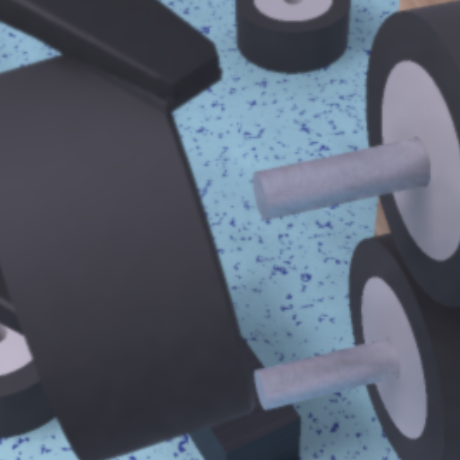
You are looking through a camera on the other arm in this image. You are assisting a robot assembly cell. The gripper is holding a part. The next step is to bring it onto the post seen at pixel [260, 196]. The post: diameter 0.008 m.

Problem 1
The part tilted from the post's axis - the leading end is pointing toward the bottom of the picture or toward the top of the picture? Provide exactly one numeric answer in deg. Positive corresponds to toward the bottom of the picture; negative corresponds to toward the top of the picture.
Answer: -5
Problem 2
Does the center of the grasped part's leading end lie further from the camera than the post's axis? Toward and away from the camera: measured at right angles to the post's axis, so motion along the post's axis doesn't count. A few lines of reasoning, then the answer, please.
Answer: Leading end at (194,224), post at (260,196)
Gap along the axis ≈ 16.5 mm
Pushed straight on, it lands at (319,197)
Its miss has a component of 56.9 px nearer to the camera
Scale that way ≈ 1.66 px/mm
Offset = 56.9 / 1.66 = 34.3 mm
Answer: No
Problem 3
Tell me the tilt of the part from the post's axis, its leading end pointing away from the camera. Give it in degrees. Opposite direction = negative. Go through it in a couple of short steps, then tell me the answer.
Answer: If it were straight, the part would be seen about 81° from end-on
It's seen about 86° from end-on
Its back end leans 86 - 81 = 5° further from the camera, so its leading end points nearer to the camera
Answer: -5
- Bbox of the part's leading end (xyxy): [136, 32, 257, 411]
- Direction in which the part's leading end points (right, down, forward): [0.95, -0.30, 0.07]
